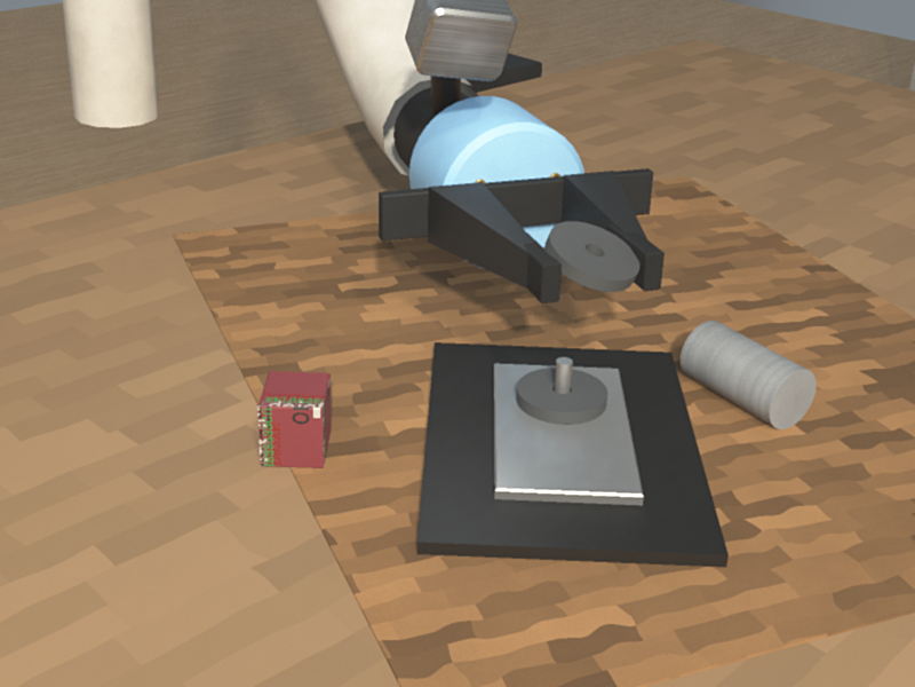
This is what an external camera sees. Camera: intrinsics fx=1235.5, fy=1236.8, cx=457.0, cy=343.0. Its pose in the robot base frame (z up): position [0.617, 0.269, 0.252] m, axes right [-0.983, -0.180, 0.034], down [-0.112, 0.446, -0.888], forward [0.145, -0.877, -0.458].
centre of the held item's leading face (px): (589, 262)
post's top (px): (564, 361)
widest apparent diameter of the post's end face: 16 px
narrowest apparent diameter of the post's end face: 7 px
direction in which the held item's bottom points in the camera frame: [-0.31, 0.75, 0.58]
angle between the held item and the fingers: 106°
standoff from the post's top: 42 mm
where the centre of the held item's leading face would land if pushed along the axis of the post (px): (580, 362)
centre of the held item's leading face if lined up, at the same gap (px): (573, 260)
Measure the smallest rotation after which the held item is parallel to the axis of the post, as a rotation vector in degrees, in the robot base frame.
[7, 18, 0]
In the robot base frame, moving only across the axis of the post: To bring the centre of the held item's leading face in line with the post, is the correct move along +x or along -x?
+x
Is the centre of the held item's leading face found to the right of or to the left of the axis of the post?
right
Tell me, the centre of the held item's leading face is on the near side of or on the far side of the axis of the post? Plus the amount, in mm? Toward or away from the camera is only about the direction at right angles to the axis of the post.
0 mm
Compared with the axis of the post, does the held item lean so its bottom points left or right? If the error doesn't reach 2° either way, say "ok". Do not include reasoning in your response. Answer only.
left
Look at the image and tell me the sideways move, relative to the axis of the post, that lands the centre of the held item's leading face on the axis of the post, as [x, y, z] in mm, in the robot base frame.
[6.0, 0.0, 0.0]
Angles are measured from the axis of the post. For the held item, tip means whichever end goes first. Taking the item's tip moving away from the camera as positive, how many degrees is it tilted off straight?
8°
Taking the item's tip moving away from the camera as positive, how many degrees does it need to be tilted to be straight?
-8°
